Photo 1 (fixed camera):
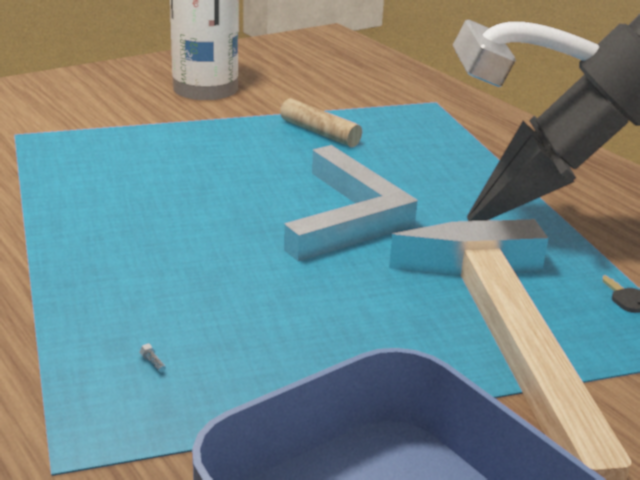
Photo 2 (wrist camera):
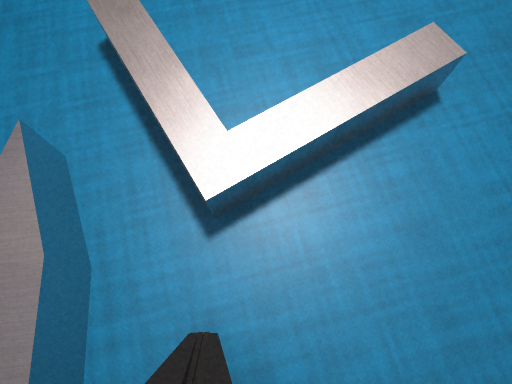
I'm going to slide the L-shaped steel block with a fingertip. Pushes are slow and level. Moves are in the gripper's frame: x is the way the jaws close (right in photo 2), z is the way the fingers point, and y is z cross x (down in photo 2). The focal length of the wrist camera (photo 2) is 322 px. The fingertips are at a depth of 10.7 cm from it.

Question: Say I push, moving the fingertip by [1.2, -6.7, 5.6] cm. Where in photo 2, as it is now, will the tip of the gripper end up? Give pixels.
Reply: [245, 115]

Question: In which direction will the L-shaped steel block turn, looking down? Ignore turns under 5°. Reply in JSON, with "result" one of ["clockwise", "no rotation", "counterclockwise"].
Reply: {"result": "clockwise"}
